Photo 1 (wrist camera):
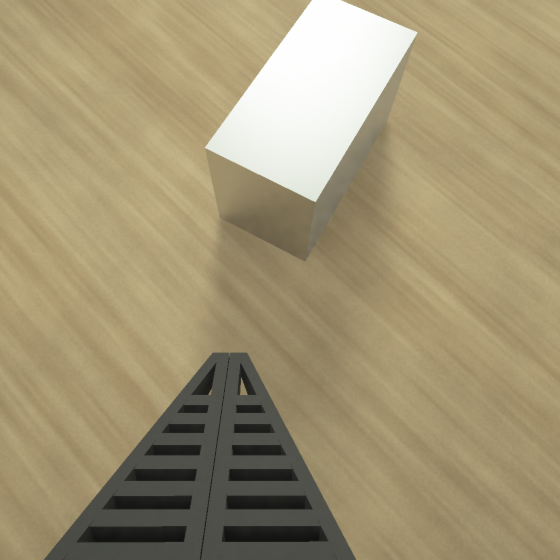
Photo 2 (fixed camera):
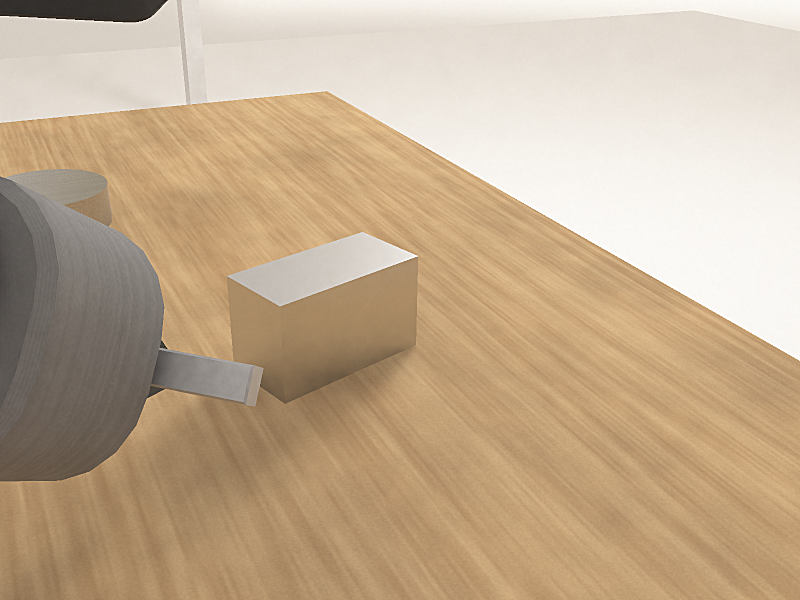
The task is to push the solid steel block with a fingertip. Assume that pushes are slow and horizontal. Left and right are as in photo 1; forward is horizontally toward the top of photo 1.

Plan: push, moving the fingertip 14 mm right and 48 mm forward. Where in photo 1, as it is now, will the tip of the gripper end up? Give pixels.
(286, 185)

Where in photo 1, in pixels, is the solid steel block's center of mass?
(311, 131)

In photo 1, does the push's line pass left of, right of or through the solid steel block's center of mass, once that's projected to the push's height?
Through it

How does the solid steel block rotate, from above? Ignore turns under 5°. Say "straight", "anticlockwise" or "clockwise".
straight
